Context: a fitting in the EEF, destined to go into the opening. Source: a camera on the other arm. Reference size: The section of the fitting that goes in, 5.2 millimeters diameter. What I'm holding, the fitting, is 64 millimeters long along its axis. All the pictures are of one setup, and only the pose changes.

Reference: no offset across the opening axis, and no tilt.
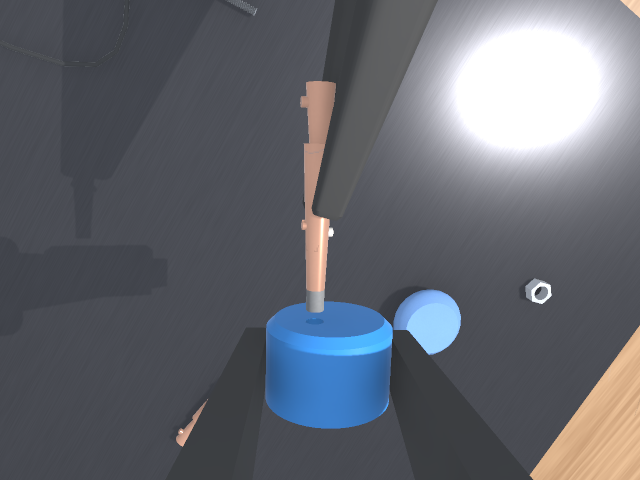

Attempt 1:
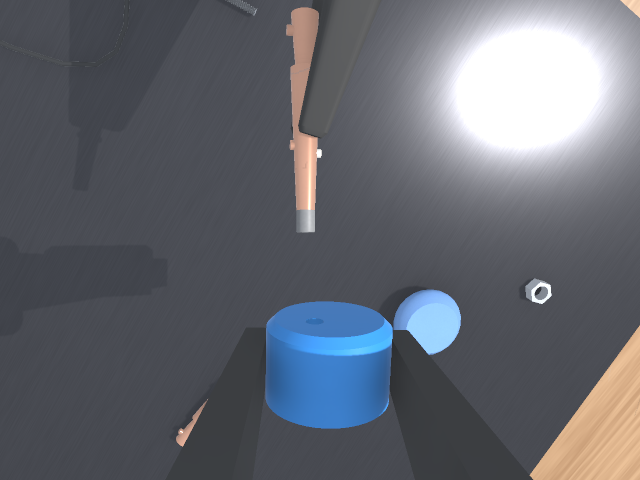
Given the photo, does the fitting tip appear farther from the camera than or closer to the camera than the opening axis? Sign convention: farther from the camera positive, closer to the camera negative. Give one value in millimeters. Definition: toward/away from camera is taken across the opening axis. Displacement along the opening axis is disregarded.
1.3
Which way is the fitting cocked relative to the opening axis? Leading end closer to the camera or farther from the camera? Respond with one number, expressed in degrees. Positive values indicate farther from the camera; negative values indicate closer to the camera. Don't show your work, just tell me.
-12
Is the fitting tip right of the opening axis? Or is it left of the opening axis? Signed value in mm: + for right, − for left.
-3.2
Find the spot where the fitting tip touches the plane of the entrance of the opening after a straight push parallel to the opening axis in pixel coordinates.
[303, 319]
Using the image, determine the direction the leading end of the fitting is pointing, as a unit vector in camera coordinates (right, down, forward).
[0.01, 1.00, -0.04]

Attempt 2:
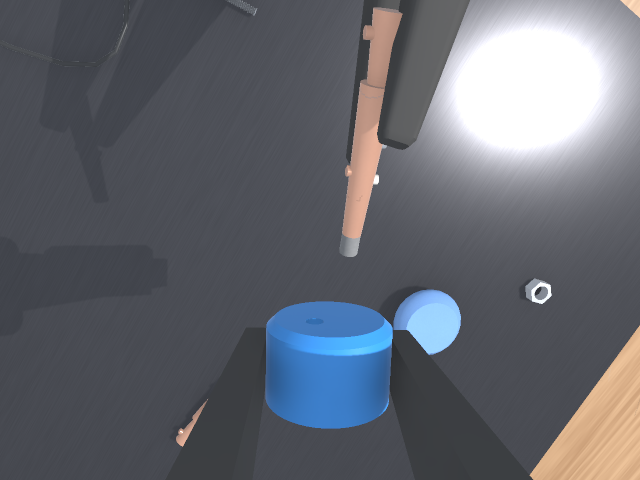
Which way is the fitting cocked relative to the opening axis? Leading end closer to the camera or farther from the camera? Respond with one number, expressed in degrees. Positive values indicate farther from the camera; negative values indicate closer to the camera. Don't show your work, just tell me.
21
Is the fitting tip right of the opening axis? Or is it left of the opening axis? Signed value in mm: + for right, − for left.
9.0
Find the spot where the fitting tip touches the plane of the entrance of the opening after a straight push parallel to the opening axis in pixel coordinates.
[345, 322]
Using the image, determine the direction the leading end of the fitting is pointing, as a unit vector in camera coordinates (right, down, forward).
[-0.13, 0.86, 0.50]

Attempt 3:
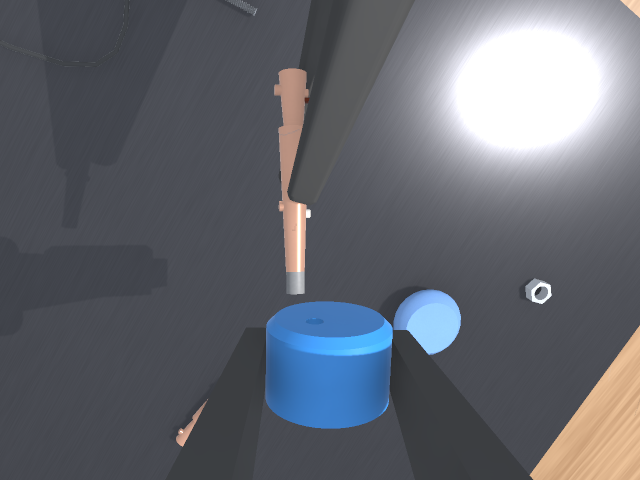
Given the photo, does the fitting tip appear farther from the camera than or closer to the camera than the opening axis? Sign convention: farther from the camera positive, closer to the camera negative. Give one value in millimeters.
-1.2
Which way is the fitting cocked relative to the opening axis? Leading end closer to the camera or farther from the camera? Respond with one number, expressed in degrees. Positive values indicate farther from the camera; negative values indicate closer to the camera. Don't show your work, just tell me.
-11
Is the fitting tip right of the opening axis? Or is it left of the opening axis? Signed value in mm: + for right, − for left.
-5.7
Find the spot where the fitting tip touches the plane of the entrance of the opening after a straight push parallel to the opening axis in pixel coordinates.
[295, 322]
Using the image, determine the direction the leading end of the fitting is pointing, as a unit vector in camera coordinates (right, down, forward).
[0.01, 1.00, -0.03]

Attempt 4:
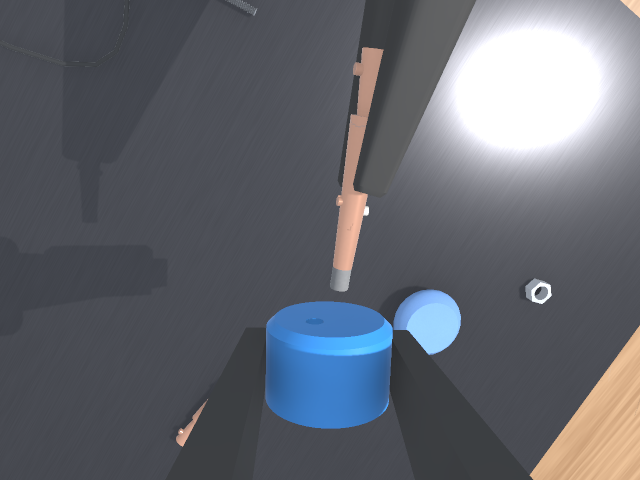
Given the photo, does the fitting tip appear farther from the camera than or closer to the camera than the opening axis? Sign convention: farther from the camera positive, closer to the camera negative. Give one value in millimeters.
-3.1
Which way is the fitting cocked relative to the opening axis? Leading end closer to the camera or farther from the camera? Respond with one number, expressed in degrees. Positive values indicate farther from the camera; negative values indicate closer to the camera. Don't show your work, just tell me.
7
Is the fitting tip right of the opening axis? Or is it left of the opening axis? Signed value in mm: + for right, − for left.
6.6
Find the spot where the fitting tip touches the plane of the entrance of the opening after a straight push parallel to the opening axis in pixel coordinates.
[337, 325]
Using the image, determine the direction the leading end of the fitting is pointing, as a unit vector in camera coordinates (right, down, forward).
[-0.15, 0.95, 0.27]

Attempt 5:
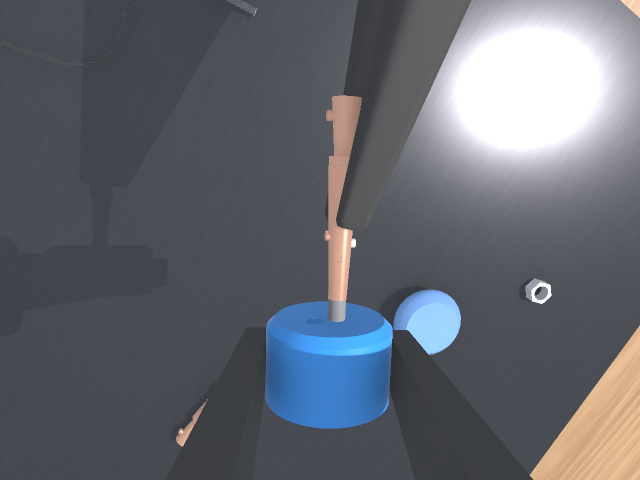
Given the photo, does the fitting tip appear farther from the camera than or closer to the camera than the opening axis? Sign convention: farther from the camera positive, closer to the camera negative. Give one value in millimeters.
1.8
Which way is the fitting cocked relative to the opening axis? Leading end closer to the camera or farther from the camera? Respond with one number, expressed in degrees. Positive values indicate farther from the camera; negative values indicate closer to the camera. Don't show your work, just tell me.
-1
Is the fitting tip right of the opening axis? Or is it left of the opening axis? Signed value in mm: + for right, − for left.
6.4
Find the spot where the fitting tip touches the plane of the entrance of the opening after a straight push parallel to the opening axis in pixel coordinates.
[336, 319]
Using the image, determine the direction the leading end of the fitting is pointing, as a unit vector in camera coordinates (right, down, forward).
[-0.04, 0.99, 0.15]

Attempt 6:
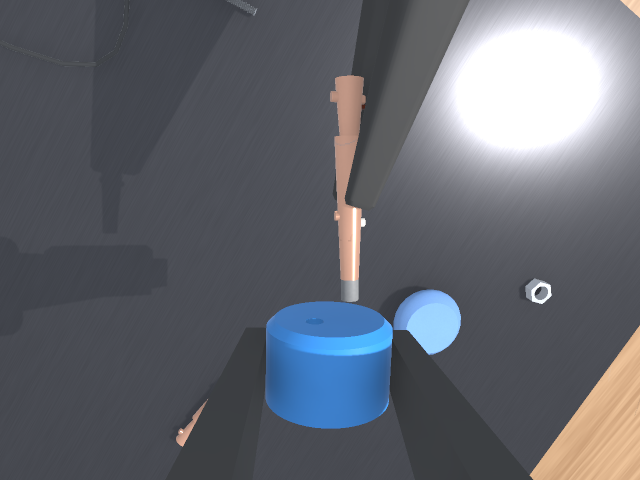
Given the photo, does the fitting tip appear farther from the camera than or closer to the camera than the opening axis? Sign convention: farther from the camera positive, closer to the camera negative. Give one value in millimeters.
3.1
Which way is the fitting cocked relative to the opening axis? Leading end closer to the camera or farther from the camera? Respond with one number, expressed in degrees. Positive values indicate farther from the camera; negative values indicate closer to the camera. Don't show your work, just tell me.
-3
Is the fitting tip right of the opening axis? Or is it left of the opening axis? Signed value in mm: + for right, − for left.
10.1
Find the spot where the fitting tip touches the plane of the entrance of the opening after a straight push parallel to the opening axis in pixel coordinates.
[348, 319]
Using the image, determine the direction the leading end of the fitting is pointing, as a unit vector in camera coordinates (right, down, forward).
[0.01, 0.99, 0.11]

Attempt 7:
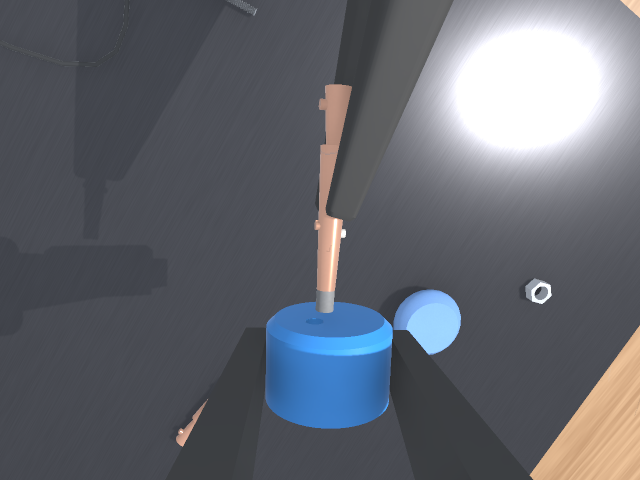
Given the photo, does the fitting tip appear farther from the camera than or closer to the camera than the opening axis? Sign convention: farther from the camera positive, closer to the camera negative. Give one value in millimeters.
0.7
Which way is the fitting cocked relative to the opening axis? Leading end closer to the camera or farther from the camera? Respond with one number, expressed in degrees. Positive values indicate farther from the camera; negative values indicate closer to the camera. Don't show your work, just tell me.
-3
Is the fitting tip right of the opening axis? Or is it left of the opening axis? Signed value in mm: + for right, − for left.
2.8
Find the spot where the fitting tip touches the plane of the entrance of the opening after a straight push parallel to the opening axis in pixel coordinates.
[324, 320]
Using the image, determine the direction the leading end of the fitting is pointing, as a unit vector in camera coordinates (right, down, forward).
[-0.07, 0.99, 0.12]
